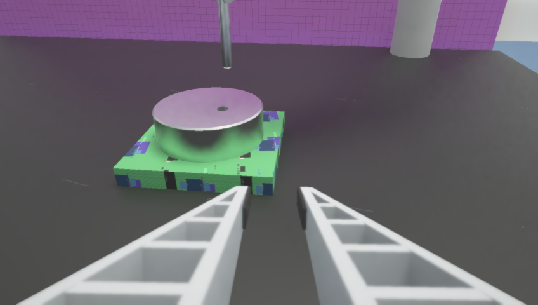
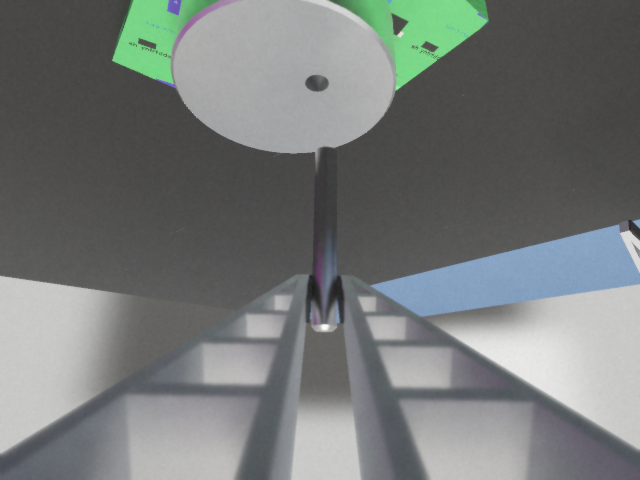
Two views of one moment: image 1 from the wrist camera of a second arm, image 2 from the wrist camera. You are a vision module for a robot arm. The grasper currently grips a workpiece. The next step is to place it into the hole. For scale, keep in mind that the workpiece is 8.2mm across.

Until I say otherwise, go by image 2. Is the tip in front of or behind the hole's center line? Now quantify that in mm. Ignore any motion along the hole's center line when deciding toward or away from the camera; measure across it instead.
in front, 5.2 mm

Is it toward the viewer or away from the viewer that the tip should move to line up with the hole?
away

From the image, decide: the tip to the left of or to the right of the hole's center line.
right

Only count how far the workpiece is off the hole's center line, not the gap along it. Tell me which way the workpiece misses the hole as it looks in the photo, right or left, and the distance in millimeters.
Right, 4.1 millimeters
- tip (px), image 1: (227, 67)
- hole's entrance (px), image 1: (222, 108)
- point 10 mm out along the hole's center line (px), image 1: (221, 97)
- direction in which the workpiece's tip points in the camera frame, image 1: [0.01, 0.87, 0.49]
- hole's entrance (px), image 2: (317, 83)
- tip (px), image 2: (326, 149)
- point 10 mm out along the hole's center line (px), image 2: (316, 102)
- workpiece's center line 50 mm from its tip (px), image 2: (324, 279)
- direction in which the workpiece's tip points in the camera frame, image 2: [0.02, -0.94, 0.35]
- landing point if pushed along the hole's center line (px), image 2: (327, 74)
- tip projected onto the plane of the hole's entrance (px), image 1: (230, 109)

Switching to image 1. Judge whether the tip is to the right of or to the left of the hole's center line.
right

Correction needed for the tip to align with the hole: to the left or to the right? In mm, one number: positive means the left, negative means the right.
6.4
